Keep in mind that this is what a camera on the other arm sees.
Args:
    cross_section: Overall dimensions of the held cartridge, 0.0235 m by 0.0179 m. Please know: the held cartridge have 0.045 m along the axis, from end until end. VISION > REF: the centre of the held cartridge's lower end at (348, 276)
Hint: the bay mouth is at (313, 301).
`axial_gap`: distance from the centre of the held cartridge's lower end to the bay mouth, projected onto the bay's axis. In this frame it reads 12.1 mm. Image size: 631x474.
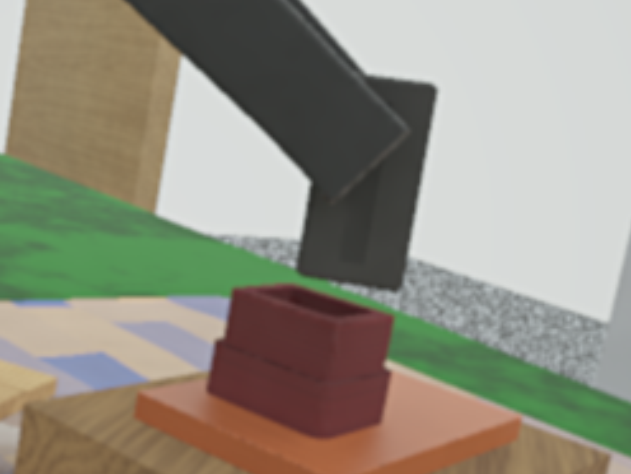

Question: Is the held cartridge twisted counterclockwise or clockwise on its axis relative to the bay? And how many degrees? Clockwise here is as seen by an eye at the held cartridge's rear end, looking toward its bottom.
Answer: 31° counterclockwise
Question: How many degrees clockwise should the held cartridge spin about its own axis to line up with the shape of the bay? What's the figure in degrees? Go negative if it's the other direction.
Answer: 31
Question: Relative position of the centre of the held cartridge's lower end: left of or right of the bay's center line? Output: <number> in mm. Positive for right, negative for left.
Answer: 7
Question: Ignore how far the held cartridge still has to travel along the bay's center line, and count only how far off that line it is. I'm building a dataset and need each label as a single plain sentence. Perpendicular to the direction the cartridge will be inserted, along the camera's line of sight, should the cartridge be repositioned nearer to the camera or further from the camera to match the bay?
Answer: It should be repositioned further from the camera.
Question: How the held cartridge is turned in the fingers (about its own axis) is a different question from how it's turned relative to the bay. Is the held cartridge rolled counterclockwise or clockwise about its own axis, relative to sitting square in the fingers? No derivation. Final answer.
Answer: counterclockwise
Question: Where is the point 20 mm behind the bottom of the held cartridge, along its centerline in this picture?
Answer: (363, 189)
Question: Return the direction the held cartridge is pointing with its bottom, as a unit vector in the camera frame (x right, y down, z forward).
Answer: [-0.12, 0.97, 0.20]
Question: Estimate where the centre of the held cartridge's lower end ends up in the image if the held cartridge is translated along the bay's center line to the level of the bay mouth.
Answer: (338, 328)
